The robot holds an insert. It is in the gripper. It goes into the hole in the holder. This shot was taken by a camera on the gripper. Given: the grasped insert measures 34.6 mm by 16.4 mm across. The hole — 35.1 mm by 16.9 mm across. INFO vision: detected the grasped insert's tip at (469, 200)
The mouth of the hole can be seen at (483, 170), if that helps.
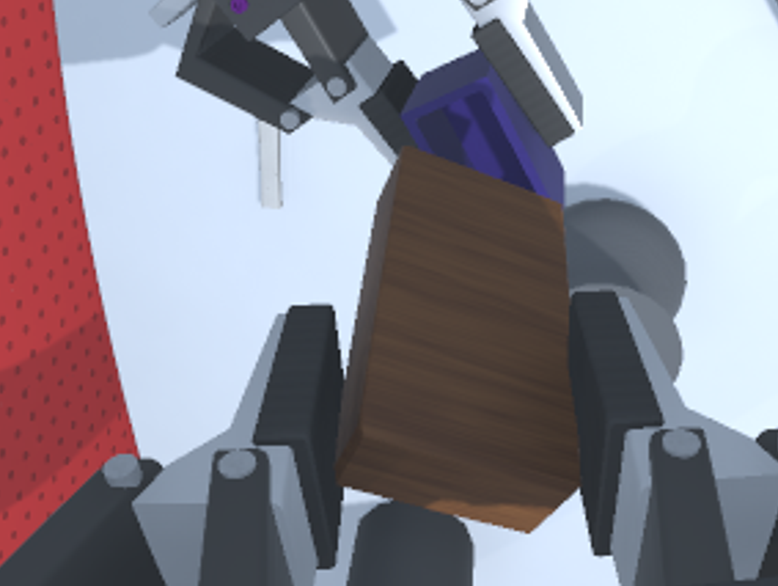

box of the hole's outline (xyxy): [414, 89, 550, 244]
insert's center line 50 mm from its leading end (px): (459, 393)
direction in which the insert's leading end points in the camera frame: [0.05, -0.78, 0.63]
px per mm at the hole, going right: 4.5
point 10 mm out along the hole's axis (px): (479, 190)
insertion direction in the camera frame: [0.14, -0.65, 0.75]
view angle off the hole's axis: 26.1°
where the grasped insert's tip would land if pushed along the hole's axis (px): (479, 161)
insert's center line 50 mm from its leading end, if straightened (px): (430, 352)

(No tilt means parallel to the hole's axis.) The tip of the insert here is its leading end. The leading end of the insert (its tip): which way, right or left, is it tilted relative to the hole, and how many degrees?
Left, 6.9°

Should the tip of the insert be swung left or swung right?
It should be swung right.

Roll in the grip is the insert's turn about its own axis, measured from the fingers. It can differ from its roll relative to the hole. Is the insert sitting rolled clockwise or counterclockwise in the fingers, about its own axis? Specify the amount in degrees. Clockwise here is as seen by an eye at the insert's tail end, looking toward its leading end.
clockwise, 24.9°

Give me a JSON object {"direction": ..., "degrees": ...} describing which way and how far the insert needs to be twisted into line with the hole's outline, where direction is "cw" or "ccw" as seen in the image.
{"direction": "cw", "degrees": 38.3}

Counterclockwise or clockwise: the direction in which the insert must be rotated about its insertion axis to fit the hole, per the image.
clockwise

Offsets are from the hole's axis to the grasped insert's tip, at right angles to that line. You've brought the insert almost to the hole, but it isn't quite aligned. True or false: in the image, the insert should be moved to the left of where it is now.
False

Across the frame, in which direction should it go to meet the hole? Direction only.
right

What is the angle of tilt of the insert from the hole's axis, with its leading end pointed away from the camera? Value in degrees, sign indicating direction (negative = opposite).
-8.9

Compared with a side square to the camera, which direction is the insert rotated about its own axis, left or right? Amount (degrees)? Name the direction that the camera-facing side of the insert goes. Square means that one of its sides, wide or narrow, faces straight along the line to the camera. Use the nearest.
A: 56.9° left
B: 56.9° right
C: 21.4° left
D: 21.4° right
D

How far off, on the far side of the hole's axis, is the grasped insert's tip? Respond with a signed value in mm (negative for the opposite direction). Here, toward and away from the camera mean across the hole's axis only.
-2.0

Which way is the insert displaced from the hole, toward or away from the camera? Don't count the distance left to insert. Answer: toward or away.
toward
